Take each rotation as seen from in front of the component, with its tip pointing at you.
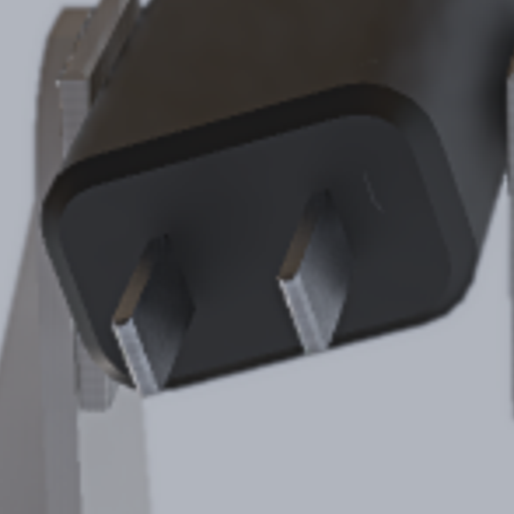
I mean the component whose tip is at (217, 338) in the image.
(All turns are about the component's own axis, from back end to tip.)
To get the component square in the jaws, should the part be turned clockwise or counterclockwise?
clockwise
